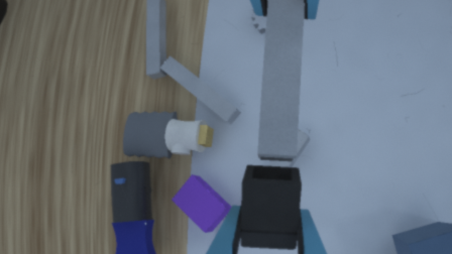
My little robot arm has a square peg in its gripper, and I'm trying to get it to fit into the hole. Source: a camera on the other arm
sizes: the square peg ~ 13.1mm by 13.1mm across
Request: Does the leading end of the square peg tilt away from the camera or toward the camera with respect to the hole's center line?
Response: Toward
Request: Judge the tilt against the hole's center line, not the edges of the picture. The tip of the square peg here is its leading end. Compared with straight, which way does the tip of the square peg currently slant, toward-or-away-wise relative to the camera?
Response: Toward the camera
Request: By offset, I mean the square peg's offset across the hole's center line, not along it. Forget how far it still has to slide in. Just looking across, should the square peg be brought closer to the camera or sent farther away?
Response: closer
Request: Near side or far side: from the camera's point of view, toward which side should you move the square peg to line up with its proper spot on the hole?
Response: Near side
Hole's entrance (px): [272, 173]
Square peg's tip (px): [276, 159]
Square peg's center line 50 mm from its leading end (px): [284, 29]
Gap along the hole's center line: 4 mm
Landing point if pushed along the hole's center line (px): [275, 169]
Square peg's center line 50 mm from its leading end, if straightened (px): [286, 15]
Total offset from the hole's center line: 5 mm
